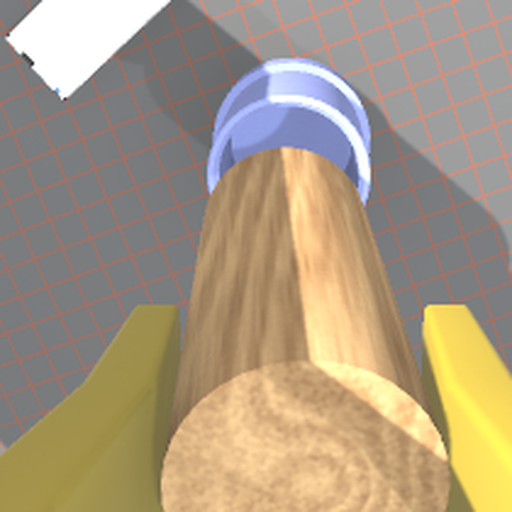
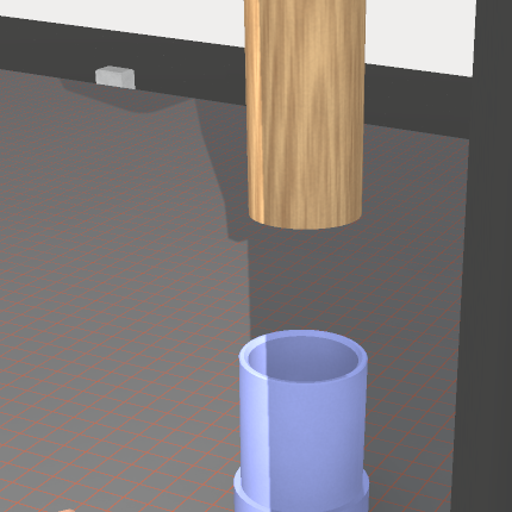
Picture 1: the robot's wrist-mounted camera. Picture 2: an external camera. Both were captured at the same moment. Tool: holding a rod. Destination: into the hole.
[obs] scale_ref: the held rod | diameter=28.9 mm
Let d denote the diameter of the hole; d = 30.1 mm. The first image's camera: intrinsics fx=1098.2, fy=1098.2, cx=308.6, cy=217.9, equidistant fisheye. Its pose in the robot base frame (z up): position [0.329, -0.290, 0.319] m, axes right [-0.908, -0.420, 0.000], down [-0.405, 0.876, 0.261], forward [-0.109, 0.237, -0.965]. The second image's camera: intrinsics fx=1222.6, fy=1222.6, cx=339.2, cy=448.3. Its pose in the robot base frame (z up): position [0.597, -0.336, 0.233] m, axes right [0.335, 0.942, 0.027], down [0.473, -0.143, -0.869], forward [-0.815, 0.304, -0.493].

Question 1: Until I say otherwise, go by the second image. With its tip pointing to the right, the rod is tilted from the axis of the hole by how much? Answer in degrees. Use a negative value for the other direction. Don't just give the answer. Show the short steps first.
Tip at (305, 212)
30 mm back along its center line: (305, 92)
If it were straight, that would be at (306, 93)
The difference has a component of 1.8 px to the left
At about 4.1 px/mm, that's 1.8 / 4.1 = 0.4 mm
Its back end leans asin(0.4 / 30) = 1° that way, so its tip points to the right
Final answer: +1
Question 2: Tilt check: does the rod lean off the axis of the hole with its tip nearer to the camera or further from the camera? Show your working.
If it were straight, the rod would be seen about 71° from end-on
It's seen about 74° from end-on
Its back end leans 74 - 71 = 3° further from the camera, so its tip points nearer to the camera
Final answer: Nearer
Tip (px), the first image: (285, 227)
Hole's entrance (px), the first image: (288, 176)
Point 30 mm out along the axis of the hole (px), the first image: (285, 212)
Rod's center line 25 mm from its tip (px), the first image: (288, 273)
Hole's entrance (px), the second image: (303, 355)
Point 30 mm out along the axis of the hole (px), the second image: (304, 250)
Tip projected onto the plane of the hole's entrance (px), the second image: (303, 355)
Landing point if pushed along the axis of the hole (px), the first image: (289, 176)
